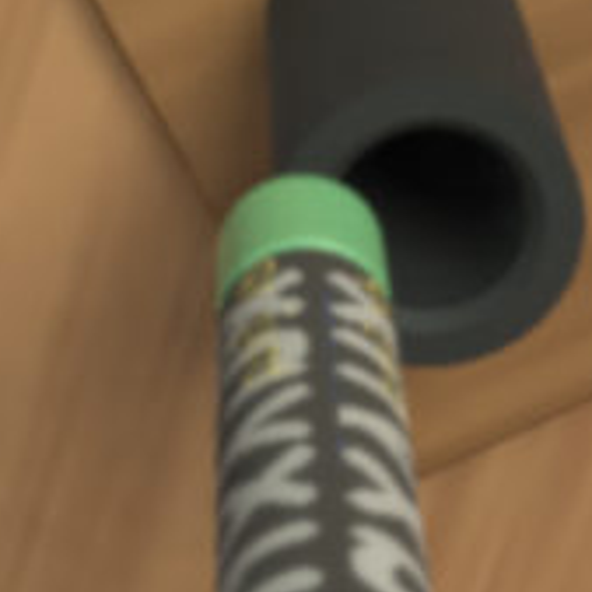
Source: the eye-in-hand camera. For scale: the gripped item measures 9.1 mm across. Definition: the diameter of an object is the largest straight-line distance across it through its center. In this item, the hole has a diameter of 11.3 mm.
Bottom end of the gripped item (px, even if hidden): (299, 244)
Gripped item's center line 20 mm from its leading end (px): (311, 429)
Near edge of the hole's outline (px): (419, 133)
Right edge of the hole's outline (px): (530, 213)
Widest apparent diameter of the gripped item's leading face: 127 px
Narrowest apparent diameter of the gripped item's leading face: 116 px
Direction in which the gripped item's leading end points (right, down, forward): [-0.02, -0.24, 0.97]
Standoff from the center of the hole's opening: 1 mm
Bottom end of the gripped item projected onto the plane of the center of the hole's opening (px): (298, 234)
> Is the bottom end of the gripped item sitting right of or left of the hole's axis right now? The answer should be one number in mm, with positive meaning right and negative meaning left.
-7
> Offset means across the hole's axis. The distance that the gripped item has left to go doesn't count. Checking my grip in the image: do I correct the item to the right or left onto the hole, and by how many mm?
Right, 7 mm
